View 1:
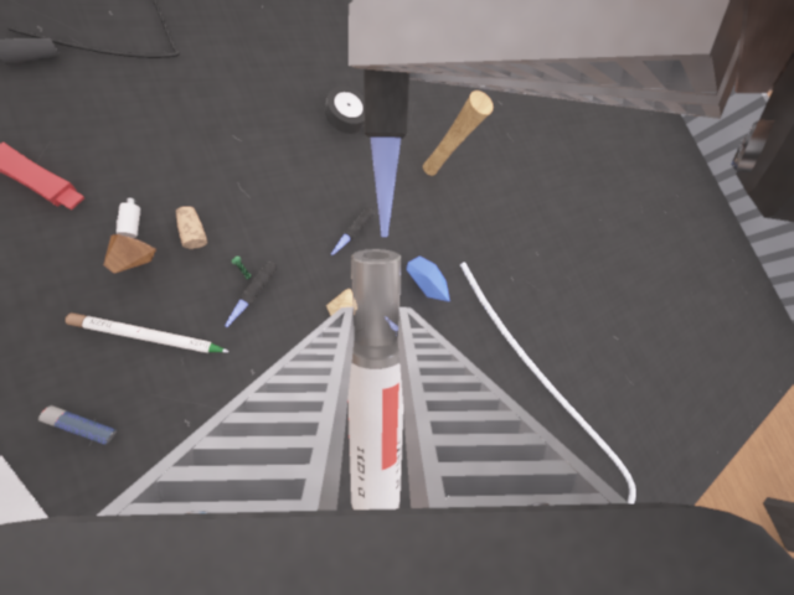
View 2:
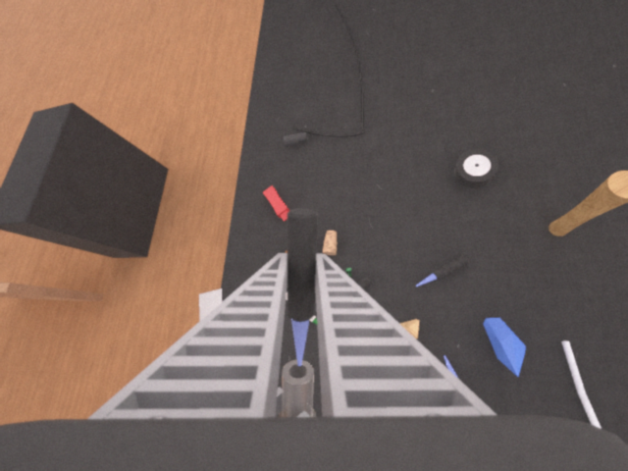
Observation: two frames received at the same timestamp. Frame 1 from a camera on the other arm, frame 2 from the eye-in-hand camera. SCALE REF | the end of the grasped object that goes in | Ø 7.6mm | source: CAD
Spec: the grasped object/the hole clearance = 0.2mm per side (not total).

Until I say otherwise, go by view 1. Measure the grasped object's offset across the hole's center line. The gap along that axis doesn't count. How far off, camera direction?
1.3 mm too close to the camera.
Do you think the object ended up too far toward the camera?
Yes
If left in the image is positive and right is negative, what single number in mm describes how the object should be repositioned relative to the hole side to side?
+2.3 mm
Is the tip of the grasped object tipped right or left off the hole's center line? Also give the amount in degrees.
0 degrees
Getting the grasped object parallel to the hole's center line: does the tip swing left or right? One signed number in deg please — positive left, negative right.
0
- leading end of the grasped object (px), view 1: [384, 236]
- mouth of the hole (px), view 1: [376, 255]
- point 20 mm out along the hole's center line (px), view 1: [376, 183]
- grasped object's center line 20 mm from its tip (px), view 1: [385, 159]
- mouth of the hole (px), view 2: [298, 371]
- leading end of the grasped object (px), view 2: [299, 364]
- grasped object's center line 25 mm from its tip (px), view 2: [300, 315]
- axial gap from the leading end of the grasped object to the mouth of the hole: 6.0 mm
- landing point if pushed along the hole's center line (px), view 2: [299, 375]
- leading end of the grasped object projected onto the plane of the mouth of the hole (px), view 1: [384, 256]
